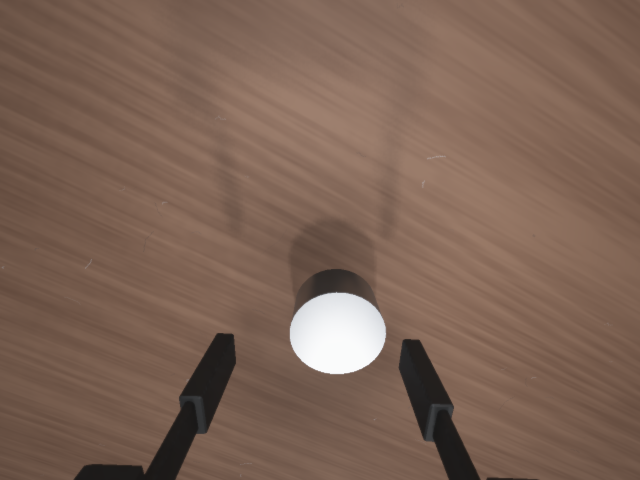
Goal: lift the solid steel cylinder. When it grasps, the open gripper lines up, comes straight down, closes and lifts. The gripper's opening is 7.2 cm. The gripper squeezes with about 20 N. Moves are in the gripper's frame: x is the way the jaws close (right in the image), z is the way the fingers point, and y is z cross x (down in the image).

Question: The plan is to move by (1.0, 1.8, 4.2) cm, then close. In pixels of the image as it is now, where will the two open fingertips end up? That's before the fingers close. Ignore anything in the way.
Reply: (276, 326) and (395, 330)

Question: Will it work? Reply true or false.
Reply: true

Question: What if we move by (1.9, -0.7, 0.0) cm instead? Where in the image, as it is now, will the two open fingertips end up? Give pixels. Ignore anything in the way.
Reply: (277, 336) and (446, 341)

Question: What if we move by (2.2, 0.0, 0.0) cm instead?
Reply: (285, 350) and (450, 355)

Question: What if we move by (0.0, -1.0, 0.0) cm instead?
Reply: (233, 328) and (403, 333)

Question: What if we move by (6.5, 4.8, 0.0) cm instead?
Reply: (373, 433) and (520, 438)

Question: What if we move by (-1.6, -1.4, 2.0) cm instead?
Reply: (214, 297) and (360, 301)

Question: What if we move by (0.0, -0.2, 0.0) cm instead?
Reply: (235, 345) and (400, 351)

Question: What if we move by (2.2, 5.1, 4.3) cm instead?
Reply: (295, 369) and (406, 372)
